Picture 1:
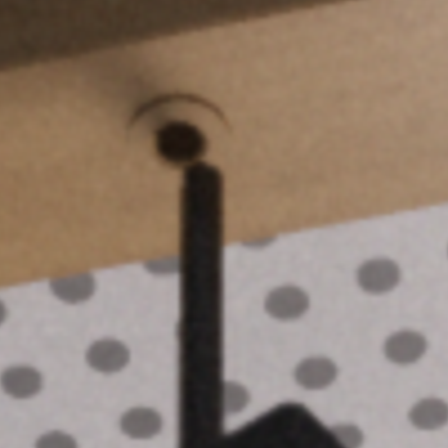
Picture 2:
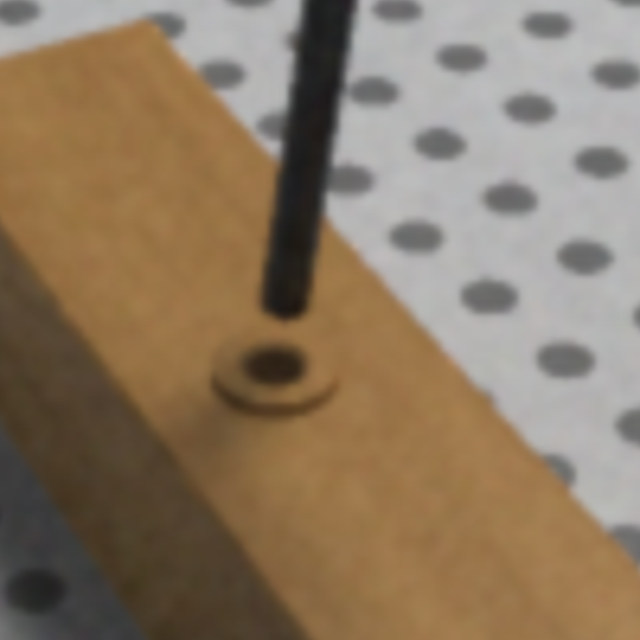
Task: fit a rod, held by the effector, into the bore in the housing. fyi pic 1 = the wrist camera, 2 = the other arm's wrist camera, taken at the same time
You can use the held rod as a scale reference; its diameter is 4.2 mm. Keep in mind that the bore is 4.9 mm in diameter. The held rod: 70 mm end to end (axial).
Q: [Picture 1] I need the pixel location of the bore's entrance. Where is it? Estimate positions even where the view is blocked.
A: (178, 145)

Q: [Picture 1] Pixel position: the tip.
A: (201, 174)

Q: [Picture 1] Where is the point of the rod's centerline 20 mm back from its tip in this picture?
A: (201, 312)

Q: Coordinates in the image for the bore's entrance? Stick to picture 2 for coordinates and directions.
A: (275, 363)

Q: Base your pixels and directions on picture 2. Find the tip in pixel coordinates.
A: (282, 309)

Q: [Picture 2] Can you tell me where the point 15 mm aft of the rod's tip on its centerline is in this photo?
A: (305, 158)

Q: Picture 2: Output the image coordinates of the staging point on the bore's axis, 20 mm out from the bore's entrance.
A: (280, 161)

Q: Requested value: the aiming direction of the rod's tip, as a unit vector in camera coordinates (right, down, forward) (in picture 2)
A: [-0.06, 0.77, 0.64]

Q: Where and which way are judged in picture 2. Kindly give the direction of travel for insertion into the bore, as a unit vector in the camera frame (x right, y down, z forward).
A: [0.04, 0.77, 0.63]

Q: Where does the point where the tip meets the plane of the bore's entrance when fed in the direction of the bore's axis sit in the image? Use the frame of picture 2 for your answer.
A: (281, 345)

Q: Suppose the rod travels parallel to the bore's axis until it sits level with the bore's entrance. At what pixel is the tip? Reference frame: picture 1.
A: (200, 154)

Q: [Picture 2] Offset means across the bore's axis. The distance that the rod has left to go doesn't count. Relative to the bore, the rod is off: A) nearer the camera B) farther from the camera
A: B

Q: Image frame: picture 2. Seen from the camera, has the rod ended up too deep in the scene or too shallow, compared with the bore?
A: Too deep

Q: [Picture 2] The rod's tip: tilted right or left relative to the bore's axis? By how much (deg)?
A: left, 6°

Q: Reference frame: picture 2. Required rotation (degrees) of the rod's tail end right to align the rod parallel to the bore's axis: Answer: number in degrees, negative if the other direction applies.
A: -6
